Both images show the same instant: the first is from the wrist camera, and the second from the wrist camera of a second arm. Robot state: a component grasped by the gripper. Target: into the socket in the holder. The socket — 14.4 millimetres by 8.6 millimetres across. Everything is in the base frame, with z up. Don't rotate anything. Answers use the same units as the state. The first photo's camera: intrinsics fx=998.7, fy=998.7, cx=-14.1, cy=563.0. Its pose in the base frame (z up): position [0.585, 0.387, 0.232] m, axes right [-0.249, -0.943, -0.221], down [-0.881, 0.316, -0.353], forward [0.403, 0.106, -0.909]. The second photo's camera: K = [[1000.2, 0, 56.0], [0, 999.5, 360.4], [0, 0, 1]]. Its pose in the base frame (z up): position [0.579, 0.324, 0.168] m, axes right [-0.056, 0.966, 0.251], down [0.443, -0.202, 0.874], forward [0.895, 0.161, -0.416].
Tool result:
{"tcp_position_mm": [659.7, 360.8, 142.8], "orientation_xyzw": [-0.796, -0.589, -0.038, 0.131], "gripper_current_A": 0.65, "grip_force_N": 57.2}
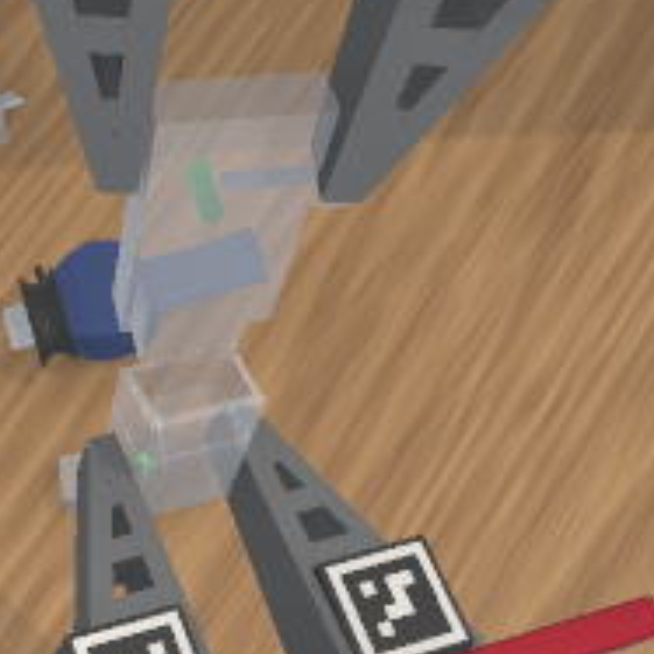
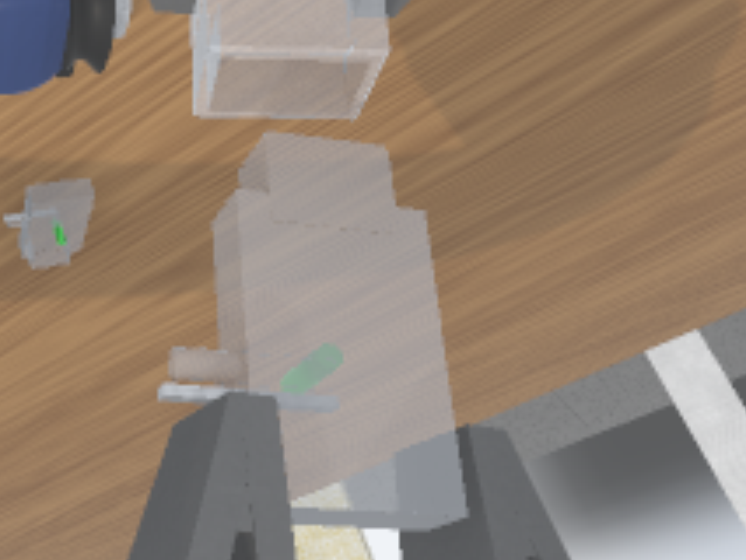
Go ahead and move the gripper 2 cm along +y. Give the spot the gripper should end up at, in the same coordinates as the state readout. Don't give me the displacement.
[659.7, 380.8, 142.8]
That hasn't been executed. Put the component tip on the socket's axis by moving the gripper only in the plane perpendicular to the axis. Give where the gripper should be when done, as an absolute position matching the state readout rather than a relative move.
[658.2, 358.3, 142.3]
